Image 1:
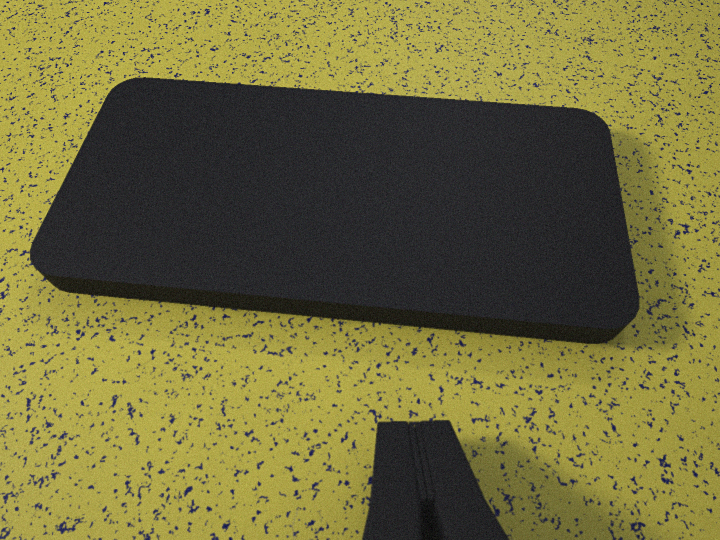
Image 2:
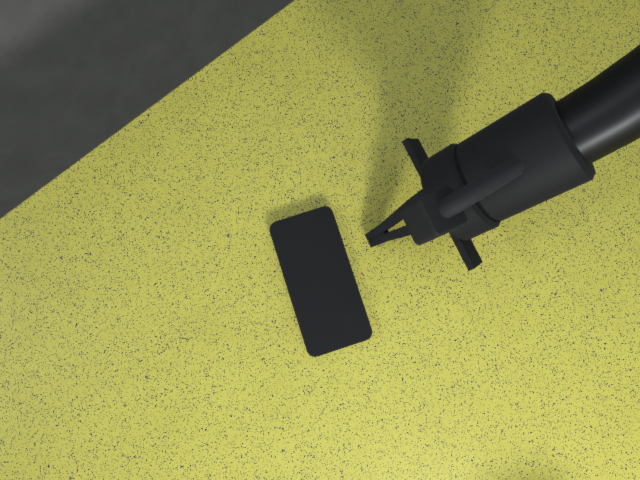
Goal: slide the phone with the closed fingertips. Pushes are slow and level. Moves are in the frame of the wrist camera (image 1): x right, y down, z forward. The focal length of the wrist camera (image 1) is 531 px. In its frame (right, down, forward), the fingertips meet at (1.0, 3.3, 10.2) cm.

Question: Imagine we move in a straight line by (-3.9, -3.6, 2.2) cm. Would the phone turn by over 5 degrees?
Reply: Yes.

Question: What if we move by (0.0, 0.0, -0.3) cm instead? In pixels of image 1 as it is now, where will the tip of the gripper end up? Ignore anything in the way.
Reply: (415, 448)

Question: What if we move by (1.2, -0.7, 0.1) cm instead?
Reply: (473, 404)
